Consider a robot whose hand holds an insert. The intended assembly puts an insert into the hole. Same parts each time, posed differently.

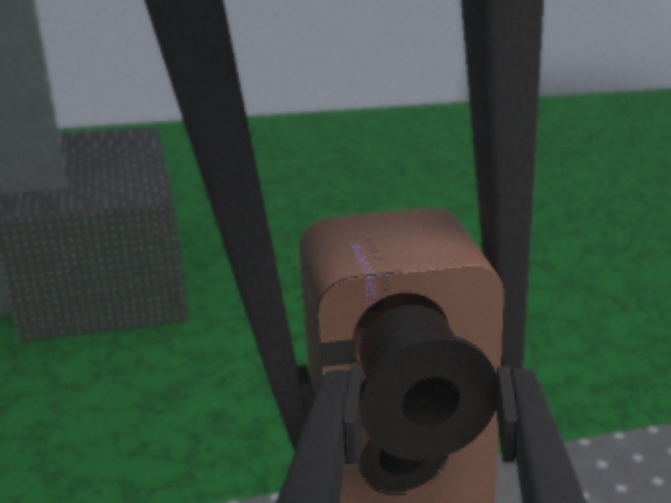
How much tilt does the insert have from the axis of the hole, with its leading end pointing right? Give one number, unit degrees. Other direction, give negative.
0

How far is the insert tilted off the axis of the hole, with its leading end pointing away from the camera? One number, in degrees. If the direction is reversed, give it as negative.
0

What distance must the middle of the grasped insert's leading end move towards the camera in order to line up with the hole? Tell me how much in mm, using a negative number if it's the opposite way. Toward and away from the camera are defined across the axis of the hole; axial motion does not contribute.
0

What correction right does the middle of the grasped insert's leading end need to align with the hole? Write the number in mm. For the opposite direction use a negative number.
0
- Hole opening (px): (401, 337)
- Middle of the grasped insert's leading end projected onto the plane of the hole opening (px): (401, 336)
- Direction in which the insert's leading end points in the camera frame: [-0.24, -0.49, 0.84]

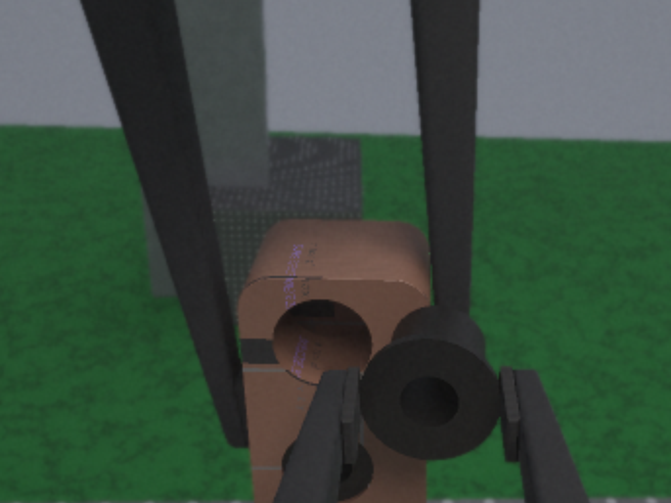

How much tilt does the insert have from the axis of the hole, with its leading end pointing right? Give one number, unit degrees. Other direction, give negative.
5

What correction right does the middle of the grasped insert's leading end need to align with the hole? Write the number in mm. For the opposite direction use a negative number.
-23
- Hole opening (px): (322, 344)
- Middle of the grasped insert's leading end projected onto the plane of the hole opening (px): (438, 344)
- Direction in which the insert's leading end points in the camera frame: [0.09, -0.48, 0.87]

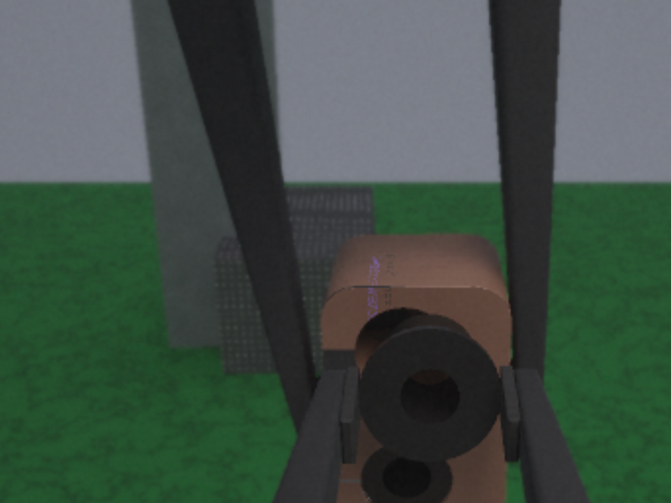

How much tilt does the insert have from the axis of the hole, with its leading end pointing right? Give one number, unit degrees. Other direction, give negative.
0

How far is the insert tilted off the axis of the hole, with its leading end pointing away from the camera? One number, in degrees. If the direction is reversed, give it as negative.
7

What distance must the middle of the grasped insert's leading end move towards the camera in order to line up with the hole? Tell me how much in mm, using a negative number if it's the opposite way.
0

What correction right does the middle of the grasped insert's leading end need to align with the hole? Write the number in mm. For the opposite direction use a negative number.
-5
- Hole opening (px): (404, 353)
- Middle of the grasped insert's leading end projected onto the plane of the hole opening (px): (429, 354)
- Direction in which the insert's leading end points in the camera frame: [-0.01, -0.33, 0.94]

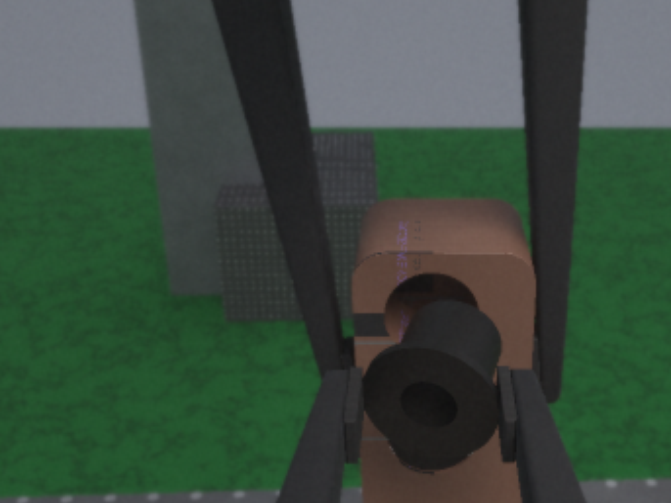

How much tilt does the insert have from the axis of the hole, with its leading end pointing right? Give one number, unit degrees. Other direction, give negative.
15

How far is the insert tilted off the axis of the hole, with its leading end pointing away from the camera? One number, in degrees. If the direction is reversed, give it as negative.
-8

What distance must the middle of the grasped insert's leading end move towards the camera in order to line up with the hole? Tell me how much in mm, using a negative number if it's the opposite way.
-1

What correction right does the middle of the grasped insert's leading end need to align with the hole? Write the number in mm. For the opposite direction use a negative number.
-4
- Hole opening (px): (431, 316)
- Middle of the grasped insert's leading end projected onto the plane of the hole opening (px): (452, 312)
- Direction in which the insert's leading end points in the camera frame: [0.25, -0.59, 0.77]

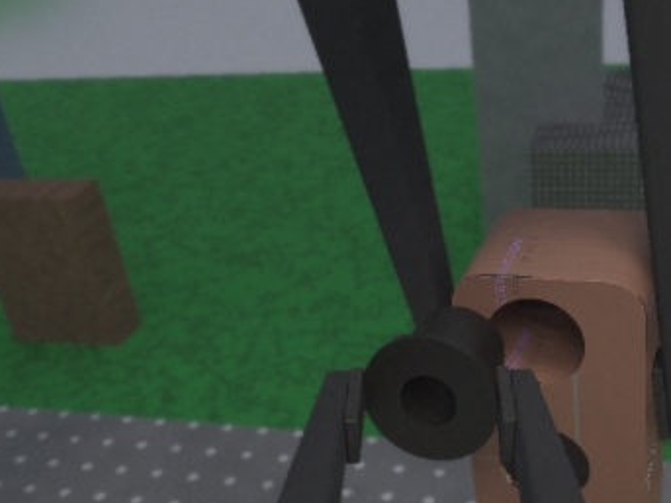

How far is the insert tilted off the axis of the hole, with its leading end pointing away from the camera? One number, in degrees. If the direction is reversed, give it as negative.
5

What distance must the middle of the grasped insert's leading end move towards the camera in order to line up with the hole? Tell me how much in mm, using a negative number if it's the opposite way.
6

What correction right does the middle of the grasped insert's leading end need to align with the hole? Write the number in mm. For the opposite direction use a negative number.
13
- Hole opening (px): (534, 342)
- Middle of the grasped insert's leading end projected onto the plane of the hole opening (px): (464, 337)
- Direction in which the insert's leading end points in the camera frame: [0.29, -0.47, 0.83]
